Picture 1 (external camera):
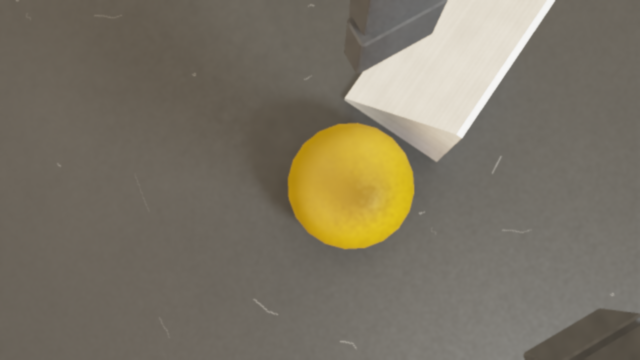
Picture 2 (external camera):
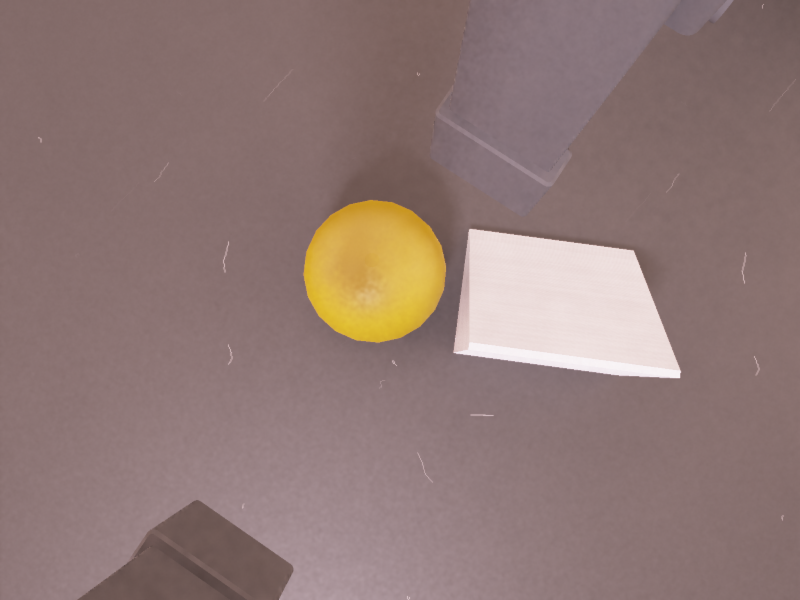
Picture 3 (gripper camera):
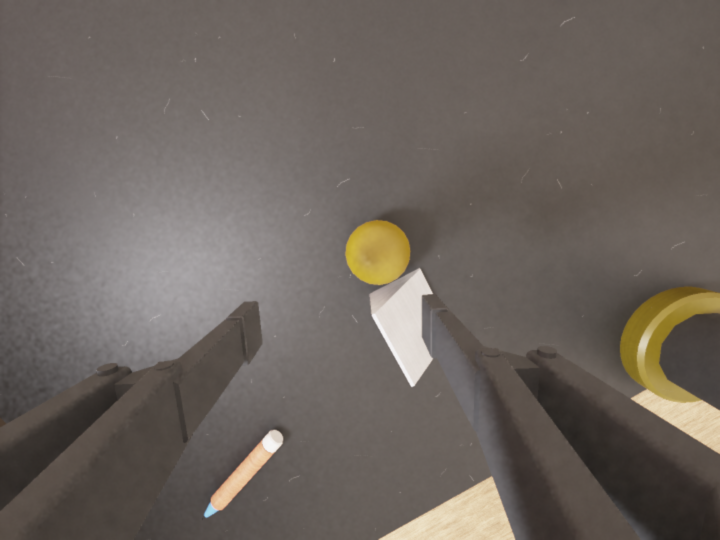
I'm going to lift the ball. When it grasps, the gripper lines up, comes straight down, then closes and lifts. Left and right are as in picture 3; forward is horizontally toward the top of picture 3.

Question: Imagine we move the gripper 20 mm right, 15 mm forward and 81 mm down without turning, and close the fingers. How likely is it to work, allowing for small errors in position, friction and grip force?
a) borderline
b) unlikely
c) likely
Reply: c

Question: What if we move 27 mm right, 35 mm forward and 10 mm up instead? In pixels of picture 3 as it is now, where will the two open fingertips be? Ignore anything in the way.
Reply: (314, 251) and (495, 243)

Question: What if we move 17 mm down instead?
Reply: (270, 310) and (415, 305)
